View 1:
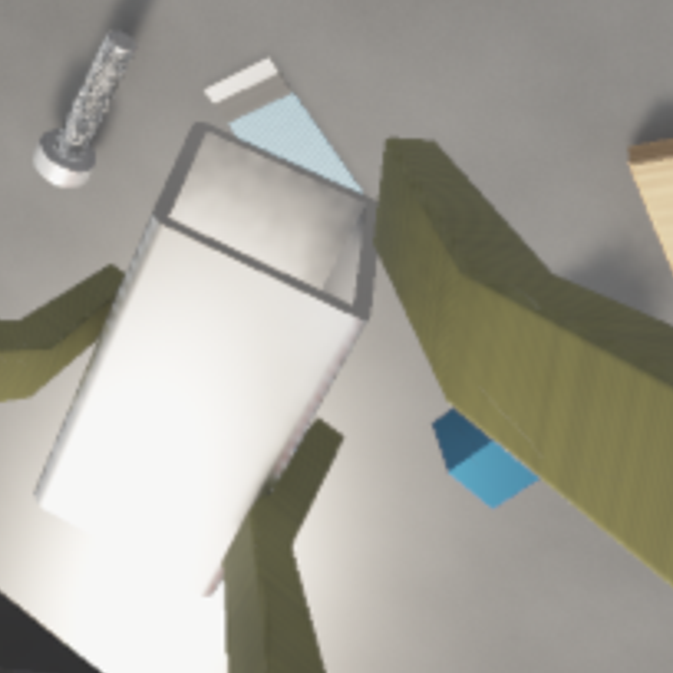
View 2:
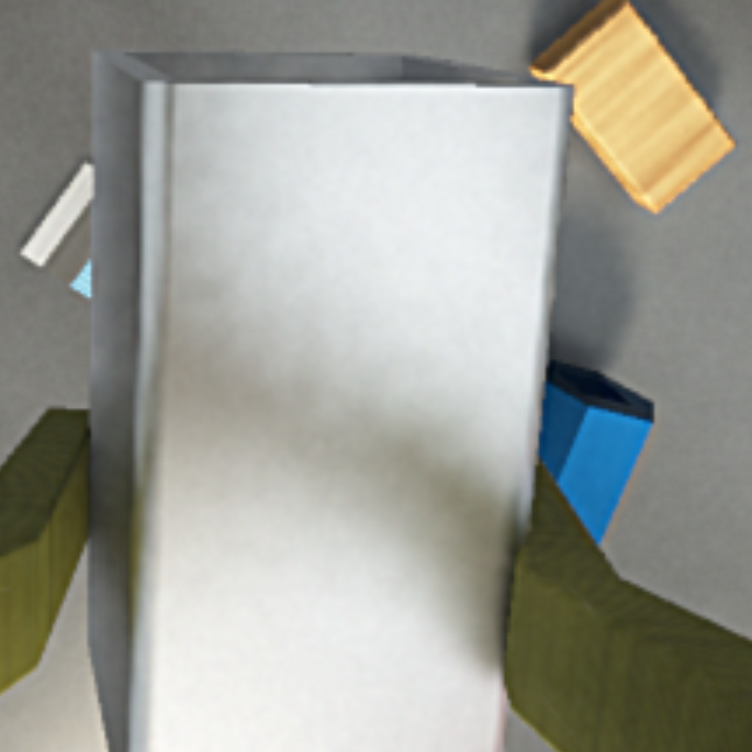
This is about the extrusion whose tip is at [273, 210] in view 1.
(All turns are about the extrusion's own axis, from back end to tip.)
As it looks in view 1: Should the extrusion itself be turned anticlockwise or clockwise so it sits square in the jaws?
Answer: clockwise
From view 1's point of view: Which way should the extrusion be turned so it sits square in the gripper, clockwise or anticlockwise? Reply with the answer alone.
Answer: clockwise
